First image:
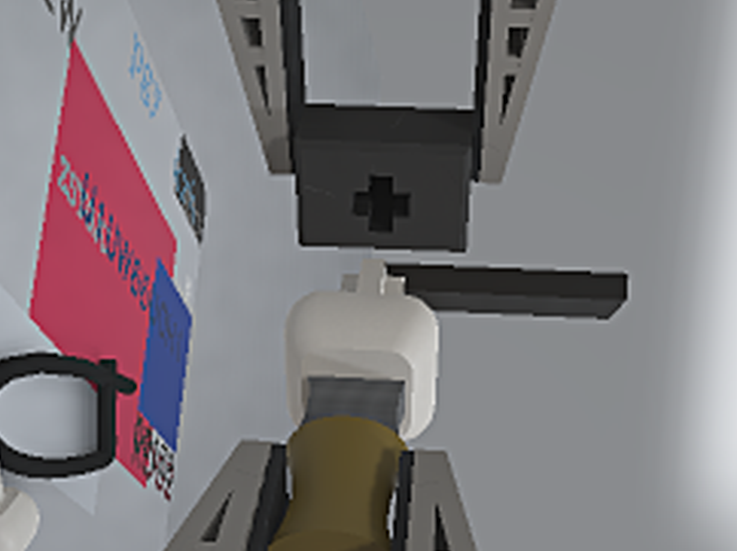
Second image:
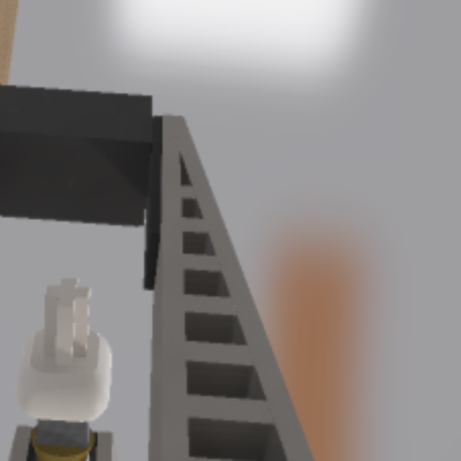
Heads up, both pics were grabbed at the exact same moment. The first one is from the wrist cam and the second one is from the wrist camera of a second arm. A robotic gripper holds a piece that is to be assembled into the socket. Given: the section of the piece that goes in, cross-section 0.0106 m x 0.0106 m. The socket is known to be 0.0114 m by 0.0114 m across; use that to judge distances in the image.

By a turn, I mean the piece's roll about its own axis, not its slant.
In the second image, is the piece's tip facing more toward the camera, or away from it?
toward
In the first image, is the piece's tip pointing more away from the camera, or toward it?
away
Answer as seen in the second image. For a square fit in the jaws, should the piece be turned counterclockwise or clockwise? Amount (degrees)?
0°
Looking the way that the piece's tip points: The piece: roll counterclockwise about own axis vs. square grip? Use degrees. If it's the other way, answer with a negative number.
0
